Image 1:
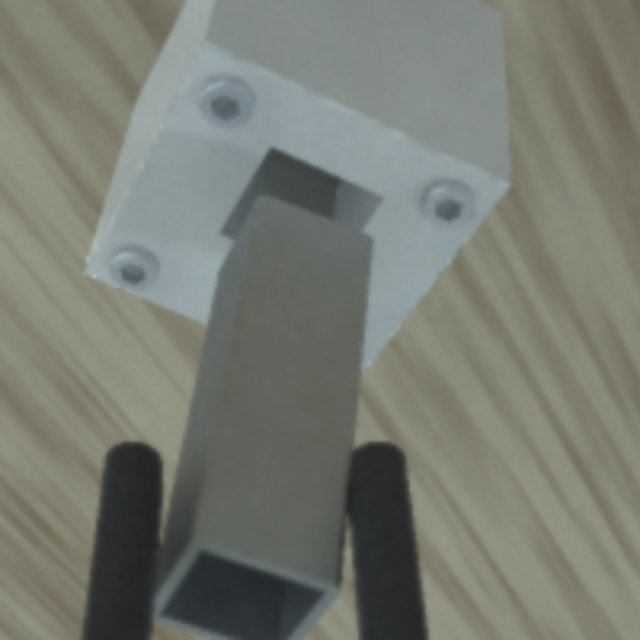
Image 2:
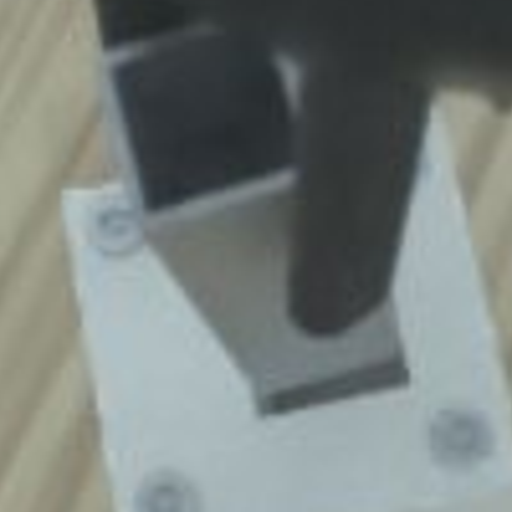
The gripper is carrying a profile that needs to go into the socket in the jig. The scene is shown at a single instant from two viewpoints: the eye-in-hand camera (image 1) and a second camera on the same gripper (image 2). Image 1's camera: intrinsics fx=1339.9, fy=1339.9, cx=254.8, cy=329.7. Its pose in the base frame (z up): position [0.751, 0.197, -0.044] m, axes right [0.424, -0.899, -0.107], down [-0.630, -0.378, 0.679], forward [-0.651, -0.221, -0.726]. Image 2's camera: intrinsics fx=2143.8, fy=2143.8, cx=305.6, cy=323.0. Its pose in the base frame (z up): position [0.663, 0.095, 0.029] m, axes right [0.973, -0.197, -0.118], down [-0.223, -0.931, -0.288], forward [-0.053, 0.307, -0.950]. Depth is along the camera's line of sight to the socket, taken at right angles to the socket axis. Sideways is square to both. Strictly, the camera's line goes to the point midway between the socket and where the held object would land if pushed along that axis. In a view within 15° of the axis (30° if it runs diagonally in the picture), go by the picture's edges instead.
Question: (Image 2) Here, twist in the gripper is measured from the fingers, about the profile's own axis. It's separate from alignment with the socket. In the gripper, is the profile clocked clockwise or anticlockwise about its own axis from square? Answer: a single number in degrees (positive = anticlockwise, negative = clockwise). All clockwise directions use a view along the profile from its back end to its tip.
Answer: -21

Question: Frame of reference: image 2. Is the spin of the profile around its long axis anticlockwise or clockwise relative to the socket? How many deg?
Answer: Anticlockwise, 4°

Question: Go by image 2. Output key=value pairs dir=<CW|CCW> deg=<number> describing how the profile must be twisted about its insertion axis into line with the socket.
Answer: dir=CW deg=4

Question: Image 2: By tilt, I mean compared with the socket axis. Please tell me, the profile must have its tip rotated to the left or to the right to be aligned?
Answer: To the left.

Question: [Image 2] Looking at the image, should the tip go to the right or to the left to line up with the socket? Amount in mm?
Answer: 0 mm

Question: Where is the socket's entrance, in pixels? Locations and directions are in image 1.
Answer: [300, 216]

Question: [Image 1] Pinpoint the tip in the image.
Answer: [294, 257]

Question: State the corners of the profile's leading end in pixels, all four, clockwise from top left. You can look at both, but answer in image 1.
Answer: [259, 192], [376, 237], [326, 317], [215, 276]

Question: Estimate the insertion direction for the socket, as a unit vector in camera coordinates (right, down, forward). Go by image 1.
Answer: [0.11, -0.68, 0.73]

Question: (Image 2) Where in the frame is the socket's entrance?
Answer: [319, 328]

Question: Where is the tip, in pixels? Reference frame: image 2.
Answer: [309, 304]

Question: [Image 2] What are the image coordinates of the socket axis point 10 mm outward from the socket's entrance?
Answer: [307, 298]

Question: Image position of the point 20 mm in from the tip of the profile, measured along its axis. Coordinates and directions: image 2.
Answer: [274, 239]

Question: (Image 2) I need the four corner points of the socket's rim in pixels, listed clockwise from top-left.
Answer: [228, 274], [379, 239], [411, 384], [257, 419]

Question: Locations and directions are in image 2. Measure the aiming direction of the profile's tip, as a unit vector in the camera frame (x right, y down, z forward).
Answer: [0.16, 0.28, 0.95]

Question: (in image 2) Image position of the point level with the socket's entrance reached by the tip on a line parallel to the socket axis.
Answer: [319, 328]

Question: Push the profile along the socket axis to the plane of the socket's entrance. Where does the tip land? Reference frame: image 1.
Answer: [299, 216]
